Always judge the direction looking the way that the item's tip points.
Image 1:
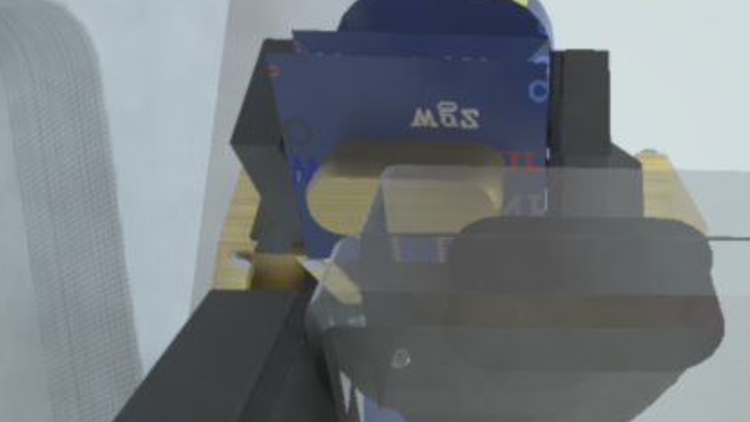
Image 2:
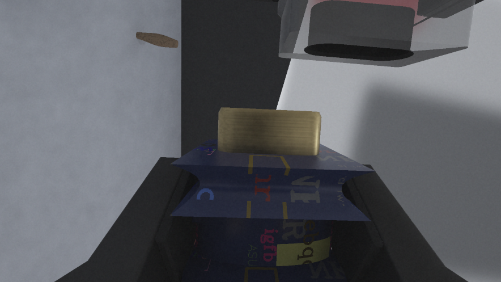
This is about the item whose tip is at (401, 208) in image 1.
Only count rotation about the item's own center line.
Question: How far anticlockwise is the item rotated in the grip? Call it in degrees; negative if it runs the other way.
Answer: 0
